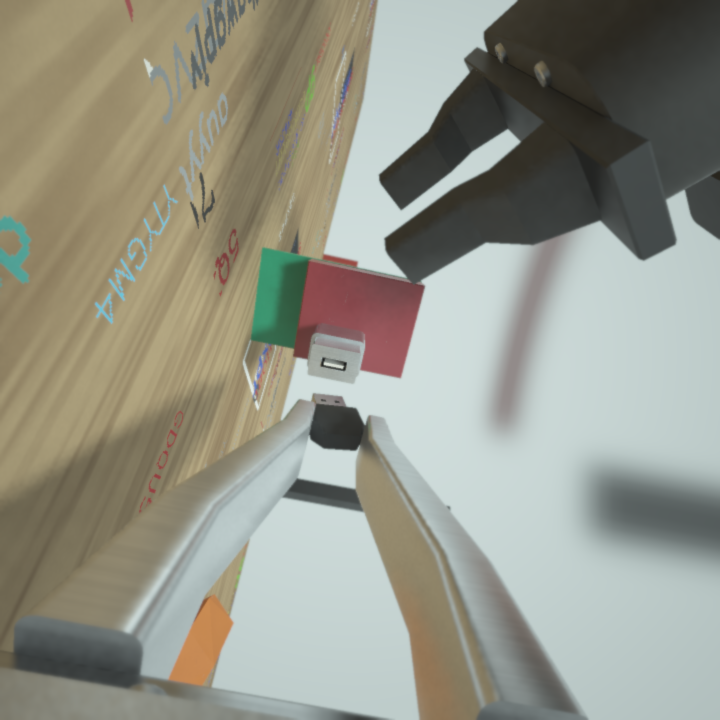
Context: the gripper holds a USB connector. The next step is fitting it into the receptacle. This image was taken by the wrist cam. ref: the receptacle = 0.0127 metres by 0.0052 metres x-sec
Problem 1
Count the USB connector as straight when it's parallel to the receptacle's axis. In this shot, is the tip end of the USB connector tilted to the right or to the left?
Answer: It's tilted to the left.
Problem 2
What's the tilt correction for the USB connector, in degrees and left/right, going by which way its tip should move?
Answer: 15° right
